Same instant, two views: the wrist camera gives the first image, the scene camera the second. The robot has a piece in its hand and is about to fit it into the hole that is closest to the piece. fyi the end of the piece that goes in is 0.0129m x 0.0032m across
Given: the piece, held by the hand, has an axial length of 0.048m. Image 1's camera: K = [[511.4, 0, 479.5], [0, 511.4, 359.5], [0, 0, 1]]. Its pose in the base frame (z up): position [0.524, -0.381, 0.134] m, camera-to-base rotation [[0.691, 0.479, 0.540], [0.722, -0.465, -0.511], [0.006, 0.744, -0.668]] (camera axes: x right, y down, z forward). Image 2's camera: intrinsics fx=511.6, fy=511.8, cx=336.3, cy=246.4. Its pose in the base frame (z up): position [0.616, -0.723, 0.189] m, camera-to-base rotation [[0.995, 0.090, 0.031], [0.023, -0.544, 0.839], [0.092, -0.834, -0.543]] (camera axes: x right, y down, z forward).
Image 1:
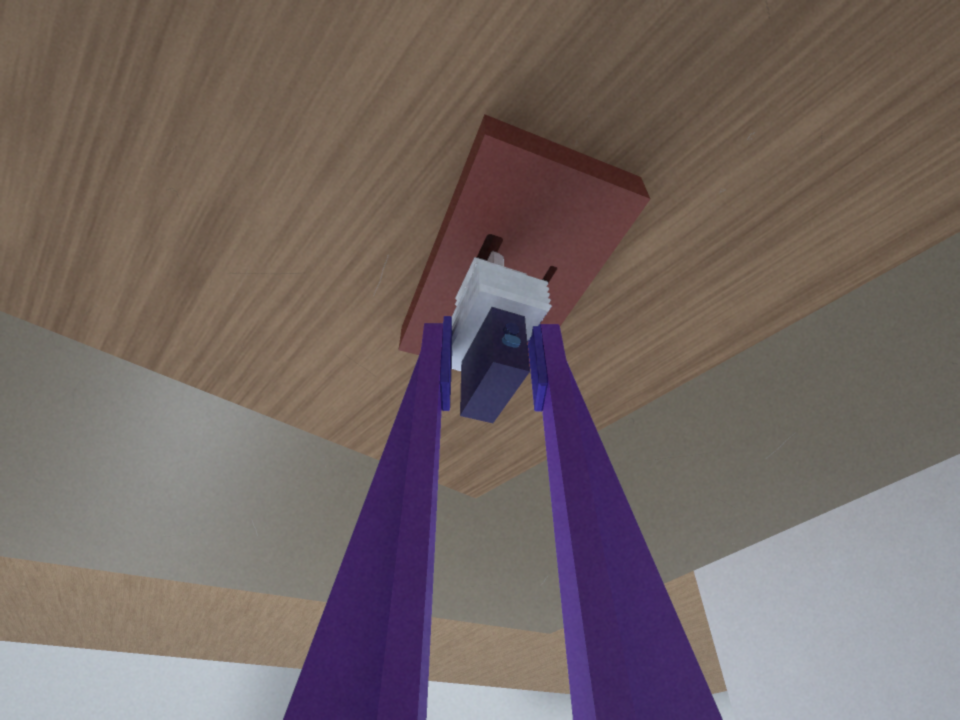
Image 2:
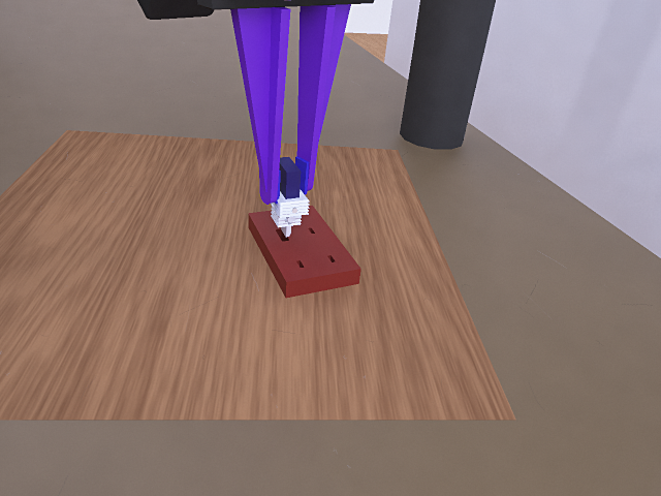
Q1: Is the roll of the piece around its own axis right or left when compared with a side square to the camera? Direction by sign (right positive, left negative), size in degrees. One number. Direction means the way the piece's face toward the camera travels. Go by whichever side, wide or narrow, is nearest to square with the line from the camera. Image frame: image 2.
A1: 20

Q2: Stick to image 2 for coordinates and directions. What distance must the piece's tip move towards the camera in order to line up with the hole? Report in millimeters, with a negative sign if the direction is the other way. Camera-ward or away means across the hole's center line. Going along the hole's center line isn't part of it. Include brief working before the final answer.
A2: Image 2: tip at (285, 233), hole at (282, 235)
Image 1: tip at (489, 264), hole at (486, 255)
Let g be the gap along the axis, d the offset away from image 2's camera, and s the offset to the right in image 2
s ≈ 1.8 mm
In image 2 it looks 1.3 mm out along the axis: 0.85 g + 0.53 d = 1.3
In image 1 it looks 2.6 mm out along the axis: 0.6 g - 0.59 d + 0.55 s = 2.6
Solving: g = 2.0 mm, d = -0.7 mm
Final answer: -0.7

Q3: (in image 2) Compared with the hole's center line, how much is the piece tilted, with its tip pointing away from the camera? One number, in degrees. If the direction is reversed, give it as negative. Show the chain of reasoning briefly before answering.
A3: If it were straight, the piece would be seen about 58° from end-on
It's seen about 58° from end-on
Its rear end leans 58 - 58 = 0°
Final answer: 0

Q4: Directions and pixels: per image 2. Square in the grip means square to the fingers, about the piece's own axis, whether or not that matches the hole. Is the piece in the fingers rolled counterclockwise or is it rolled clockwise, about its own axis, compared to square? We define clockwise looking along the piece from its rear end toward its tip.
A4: clockwise
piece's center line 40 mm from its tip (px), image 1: (492, 368)
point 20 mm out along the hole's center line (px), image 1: (487, 301)
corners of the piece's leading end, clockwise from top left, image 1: (492, 251), (499, 253), (487, 277), (480, 275)
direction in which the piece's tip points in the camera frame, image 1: [0.00, -0.74, 0.67]
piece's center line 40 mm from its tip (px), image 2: (287, 176)
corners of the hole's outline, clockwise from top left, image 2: (275, 229), (282, 228), (289, 240), (282, 241)
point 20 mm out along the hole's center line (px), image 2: (283, 207)
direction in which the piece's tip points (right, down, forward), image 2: [-0.09, 0.83, 0.54]
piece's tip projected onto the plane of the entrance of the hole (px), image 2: (285, 235)
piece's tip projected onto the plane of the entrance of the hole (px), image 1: (489, 260)
